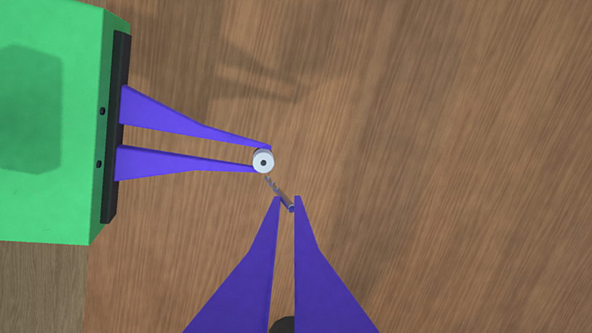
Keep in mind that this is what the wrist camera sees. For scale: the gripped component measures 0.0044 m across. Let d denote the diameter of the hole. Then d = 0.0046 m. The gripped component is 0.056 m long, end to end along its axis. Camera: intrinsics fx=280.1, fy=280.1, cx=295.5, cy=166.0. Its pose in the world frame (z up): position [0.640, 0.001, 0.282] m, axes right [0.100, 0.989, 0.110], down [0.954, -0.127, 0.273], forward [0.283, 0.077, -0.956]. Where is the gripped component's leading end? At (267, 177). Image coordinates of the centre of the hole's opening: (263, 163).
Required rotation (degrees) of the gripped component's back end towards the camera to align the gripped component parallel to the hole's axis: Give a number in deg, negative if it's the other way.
-0.9
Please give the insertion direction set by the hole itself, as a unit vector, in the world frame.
[-0.01, -0.02, -1.00]
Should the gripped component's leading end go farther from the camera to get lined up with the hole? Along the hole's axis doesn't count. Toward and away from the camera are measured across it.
No
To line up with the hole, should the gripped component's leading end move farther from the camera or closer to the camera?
Closer
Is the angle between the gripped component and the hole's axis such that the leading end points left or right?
Left
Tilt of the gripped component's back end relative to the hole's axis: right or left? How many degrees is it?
10.7° right
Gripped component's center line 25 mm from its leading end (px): (276, 189)
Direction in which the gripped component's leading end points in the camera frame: [-0.31, -0.24, 0.92]
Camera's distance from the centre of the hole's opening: 21.1 cm
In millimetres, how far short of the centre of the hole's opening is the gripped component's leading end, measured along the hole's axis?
Unclear at this size: probably 12 to 34 mm. A closer look would settle it.
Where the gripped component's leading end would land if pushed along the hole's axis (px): (266, 168)
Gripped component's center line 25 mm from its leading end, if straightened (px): (268, 190)
